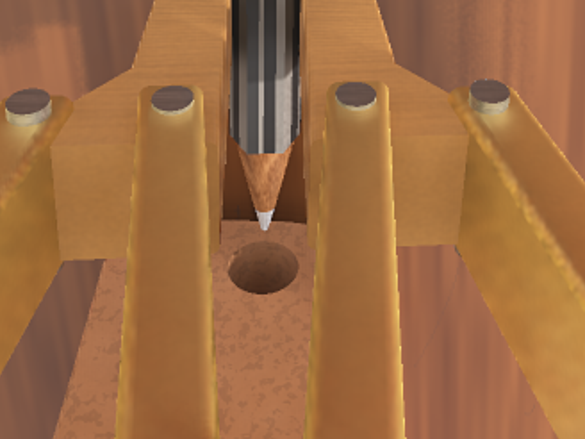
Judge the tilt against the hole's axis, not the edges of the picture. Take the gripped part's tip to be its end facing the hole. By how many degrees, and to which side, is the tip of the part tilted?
2° to the right

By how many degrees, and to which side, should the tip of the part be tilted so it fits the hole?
2° to the left
